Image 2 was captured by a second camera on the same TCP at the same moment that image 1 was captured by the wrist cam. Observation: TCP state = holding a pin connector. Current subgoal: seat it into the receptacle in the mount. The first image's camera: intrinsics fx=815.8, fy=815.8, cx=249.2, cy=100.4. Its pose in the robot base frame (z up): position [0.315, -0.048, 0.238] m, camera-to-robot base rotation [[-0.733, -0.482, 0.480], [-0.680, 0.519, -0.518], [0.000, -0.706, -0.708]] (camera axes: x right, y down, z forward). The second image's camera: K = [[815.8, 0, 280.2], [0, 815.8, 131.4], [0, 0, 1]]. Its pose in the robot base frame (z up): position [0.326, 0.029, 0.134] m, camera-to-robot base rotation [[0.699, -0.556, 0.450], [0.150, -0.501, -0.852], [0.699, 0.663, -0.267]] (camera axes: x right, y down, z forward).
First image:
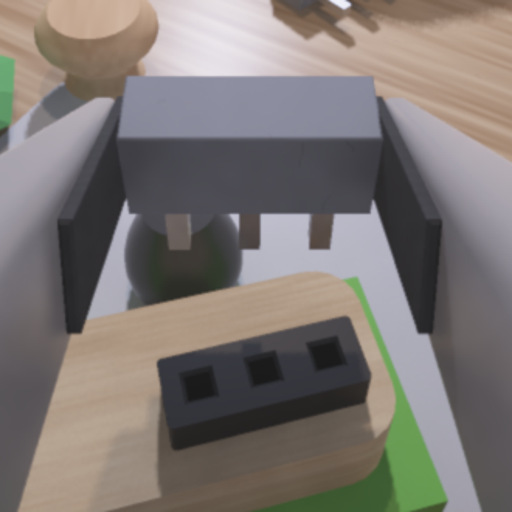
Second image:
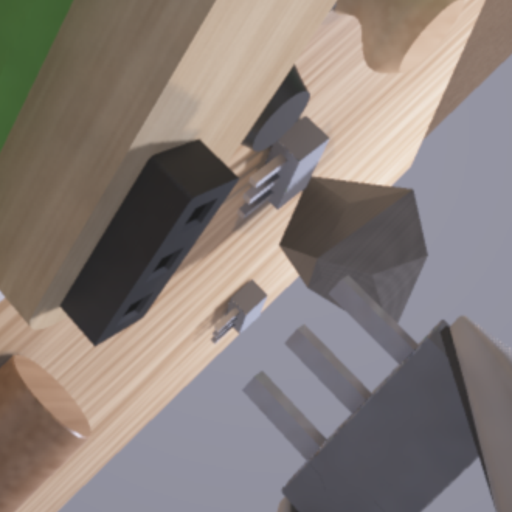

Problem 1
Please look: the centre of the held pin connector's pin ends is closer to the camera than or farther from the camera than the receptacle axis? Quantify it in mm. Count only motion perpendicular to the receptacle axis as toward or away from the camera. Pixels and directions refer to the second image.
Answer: farther, 10 mm
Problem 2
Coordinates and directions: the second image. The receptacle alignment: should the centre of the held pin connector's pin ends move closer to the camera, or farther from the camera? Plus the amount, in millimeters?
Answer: closer, 10 mm
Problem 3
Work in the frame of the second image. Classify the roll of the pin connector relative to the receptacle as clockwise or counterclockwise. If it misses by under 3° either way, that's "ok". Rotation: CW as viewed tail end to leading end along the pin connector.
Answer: clockwise
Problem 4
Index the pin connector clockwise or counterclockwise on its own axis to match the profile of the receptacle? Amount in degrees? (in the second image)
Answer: counterclockwise, 14°
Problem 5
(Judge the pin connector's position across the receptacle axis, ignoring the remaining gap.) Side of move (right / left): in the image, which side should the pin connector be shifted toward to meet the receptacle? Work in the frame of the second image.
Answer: Left
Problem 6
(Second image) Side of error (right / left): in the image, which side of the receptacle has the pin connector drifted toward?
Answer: Right
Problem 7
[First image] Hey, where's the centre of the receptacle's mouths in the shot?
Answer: (263,369)
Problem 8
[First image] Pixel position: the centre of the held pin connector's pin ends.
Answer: (249,241)
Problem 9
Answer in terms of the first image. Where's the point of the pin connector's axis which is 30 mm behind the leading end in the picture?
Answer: (249,122)
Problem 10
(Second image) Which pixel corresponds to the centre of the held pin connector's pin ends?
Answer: (294,333)
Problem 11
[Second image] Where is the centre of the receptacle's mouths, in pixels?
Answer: (165,264)
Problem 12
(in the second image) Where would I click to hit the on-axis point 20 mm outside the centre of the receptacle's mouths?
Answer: (248,353)
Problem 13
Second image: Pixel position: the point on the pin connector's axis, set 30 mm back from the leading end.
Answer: (424,467)
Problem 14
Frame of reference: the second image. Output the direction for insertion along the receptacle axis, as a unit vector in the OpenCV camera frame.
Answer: [-0.70, -0.66, 0.27]
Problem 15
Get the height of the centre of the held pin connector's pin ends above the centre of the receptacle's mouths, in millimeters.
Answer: 22 mm
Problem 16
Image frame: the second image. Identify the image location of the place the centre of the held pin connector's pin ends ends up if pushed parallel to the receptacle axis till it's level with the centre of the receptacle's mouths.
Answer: (207,243)
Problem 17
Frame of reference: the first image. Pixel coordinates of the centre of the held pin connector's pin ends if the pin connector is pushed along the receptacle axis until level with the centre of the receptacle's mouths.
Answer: (249,308)
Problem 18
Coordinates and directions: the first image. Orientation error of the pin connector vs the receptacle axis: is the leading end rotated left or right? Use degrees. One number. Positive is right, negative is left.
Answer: 0
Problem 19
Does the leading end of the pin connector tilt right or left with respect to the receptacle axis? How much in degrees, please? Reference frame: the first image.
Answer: 0°
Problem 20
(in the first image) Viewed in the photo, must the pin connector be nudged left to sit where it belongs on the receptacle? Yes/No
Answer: No
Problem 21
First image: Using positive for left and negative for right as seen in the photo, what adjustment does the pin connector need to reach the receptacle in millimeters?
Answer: -3 mm
